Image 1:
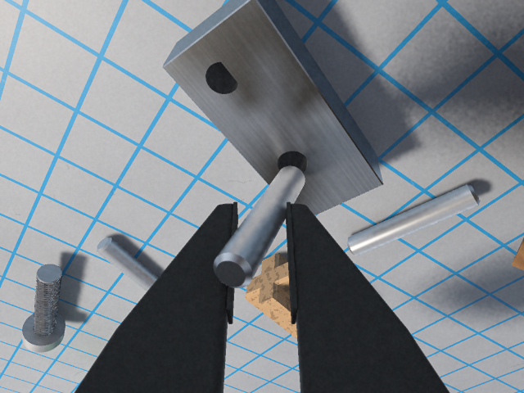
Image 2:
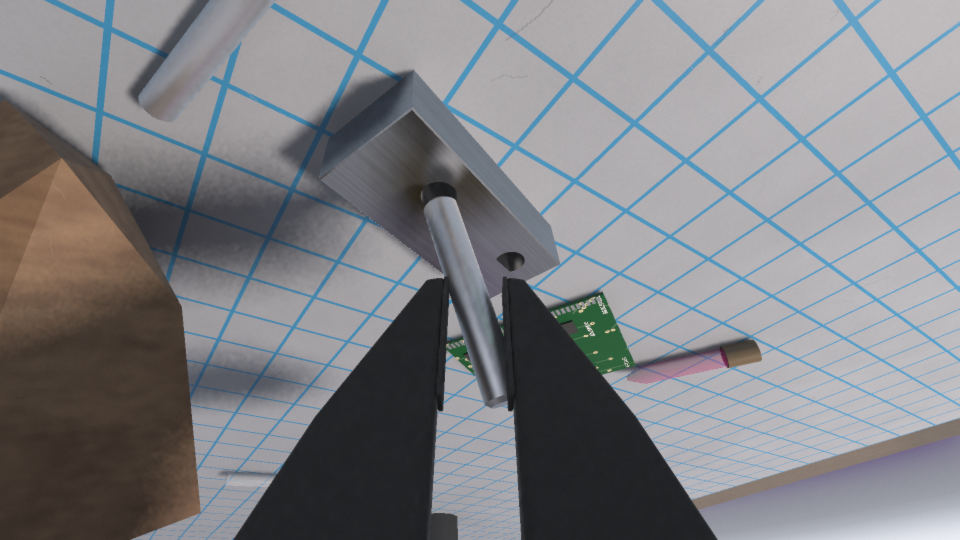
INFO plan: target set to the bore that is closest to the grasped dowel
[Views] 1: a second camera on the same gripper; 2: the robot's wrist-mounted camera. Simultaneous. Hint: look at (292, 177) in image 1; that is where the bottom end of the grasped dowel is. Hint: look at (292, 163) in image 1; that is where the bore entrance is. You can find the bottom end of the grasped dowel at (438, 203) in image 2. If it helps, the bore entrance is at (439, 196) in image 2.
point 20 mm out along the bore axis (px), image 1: (291, 210)
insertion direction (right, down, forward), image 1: [0.07, -0.66, 0.75]
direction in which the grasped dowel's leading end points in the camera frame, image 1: [0.30, -0.41, 0.86]
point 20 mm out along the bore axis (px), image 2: (440, 257)
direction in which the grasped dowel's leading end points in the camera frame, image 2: [-0.30, -0.87, 0.40]
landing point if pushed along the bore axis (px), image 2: (438, 191)
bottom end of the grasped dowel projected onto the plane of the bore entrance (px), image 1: (292, 168)
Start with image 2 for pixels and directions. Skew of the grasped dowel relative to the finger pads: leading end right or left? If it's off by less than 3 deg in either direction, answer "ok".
left
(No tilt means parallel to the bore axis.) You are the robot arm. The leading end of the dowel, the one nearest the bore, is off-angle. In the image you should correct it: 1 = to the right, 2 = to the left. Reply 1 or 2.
1
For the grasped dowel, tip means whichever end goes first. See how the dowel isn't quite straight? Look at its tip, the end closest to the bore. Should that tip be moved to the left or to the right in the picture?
Right
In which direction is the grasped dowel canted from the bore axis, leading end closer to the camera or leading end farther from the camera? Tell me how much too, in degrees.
closer, 14.6 deg
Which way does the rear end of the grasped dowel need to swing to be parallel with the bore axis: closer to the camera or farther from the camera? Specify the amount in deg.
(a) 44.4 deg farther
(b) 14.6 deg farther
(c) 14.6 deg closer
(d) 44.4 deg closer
c
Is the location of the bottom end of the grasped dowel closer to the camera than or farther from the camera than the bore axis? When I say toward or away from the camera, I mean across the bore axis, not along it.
closer
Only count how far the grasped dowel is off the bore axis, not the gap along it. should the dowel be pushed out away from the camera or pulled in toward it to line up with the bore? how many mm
pushed out away from the camera, 1.6 mm
